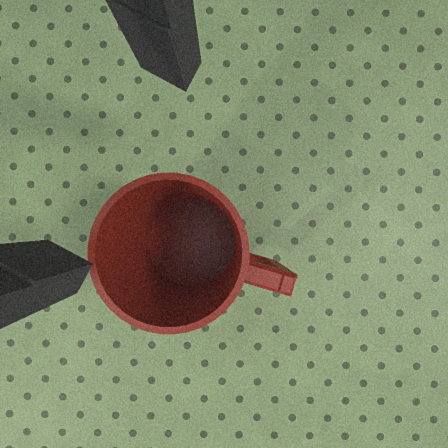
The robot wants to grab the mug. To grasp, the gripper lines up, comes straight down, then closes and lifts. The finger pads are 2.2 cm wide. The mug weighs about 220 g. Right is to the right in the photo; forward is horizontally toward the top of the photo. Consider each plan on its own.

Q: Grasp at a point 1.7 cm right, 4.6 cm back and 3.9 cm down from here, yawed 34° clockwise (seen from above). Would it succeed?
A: No.

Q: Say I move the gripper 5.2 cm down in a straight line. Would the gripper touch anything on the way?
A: Yes.

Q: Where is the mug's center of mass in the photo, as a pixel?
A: [193, 247]

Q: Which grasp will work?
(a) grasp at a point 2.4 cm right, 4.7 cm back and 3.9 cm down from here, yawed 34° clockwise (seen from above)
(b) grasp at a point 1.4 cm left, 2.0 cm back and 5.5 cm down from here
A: (a)

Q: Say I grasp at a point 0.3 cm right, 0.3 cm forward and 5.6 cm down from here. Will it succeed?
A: No

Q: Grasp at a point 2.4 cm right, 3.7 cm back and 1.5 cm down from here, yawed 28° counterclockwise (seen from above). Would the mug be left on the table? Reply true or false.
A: false

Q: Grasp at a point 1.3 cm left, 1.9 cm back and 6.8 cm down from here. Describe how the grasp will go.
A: It slips out as the fingers close.

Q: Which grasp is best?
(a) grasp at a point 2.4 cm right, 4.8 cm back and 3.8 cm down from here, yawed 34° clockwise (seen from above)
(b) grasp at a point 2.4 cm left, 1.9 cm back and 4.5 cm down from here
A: (a)

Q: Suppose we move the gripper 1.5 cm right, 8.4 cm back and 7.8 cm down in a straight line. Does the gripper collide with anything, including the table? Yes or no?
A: Yes

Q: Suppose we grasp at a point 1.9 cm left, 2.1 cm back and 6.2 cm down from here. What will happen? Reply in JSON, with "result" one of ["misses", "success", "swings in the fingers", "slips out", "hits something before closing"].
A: {"result": "slips out"}
